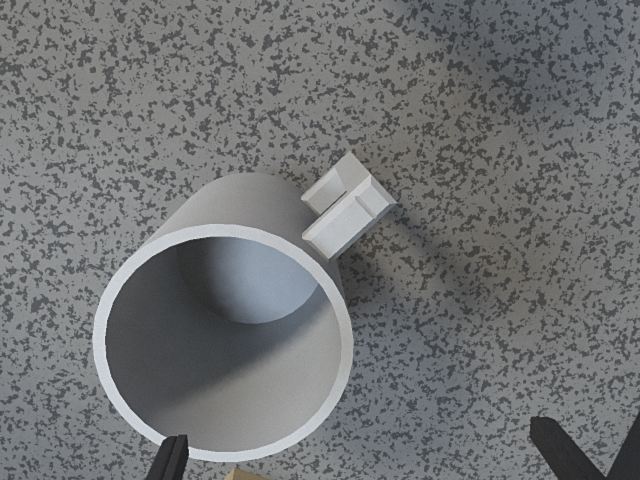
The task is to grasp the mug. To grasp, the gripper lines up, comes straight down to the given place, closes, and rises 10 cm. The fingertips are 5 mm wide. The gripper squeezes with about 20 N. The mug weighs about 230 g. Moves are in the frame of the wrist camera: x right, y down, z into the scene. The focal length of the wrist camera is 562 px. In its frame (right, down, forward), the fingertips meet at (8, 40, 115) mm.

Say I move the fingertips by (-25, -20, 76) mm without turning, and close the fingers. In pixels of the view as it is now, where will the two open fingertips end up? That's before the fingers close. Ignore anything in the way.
(168, 304) and (373, 295)

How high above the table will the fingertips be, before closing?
73 mm

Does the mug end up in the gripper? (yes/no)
yes
